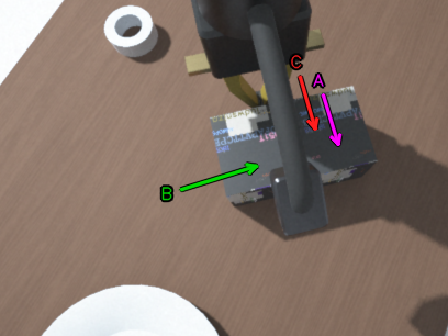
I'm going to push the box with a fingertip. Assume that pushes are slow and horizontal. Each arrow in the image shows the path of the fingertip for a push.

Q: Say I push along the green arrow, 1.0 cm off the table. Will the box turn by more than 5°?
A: No.
